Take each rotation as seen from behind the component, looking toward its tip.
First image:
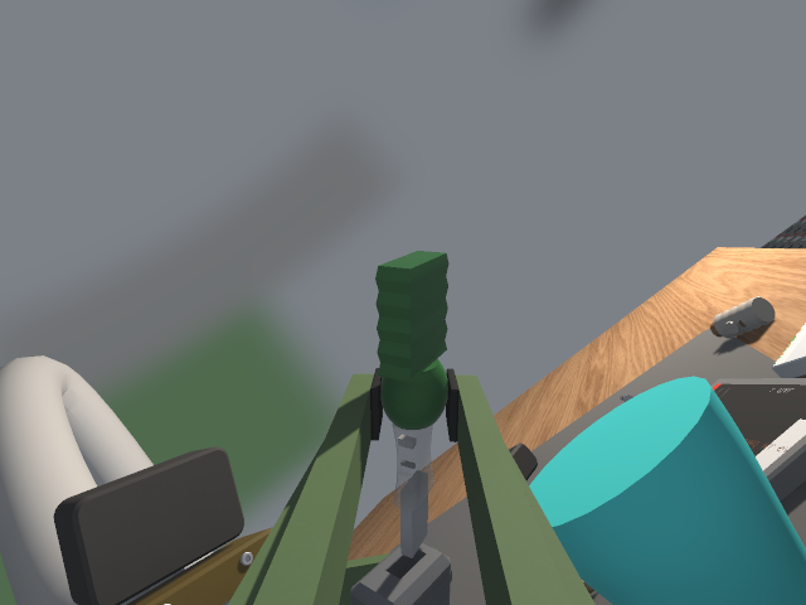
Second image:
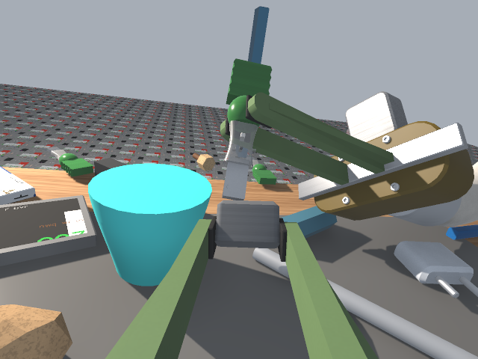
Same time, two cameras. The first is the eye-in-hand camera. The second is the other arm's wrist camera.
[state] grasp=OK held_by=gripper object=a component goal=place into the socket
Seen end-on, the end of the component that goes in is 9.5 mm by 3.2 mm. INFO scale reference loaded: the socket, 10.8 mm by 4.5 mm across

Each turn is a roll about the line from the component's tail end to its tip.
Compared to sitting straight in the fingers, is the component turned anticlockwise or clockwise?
clockwise
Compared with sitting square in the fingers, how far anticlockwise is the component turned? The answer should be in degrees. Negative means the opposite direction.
-26
